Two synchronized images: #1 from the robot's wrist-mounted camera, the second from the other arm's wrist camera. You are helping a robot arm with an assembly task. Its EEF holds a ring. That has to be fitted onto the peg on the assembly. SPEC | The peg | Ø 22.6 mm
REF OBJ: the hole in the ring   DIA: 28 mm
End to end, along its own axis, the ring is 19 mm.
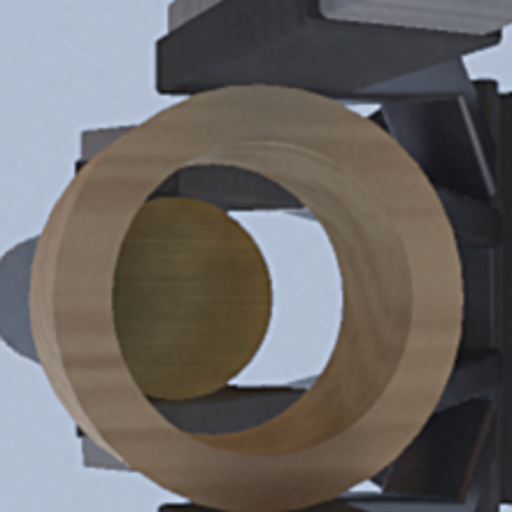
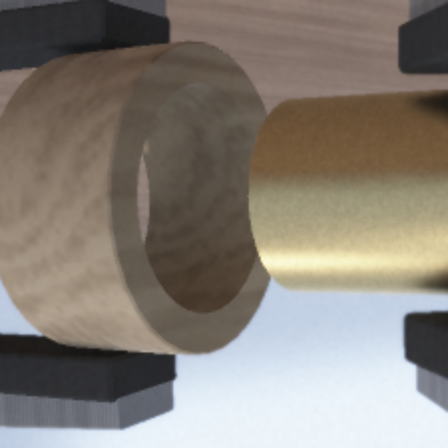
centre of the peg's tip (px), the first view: [176, 298]
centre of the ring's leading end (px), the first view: [214, 299]
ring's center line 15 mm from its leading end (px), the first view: [255, 299]
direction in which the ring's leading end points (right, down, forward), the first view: [-0.19, -0.04, 0.98]
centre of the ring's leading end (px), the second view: [206, 198]
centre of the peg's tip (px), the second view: [299, 195]
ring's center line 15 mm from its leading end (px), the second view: [109, 200]
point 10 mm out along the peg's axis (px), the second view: [227, 196]
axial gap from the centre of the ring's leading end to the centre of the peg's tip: 12.1 mm
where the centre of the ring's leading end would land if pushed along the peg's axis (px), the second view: [293, 196]
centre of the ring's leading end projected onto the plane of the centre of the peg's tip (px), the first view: [188, 299]

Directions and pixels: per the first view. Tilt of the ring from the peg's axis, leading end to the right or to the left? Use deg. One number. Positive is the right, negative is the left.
-1

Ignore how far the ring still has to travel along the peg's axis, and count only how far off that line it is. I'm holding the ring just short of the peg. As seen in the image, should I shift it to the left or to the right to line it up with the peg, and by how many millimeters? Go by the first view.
To the left, 1.3 mm

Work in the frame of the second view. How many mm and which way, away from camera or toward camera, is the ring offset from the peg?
1.3 mm toward the camera.

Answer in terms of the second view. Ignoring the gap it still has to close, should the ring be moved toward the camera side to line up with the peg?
No
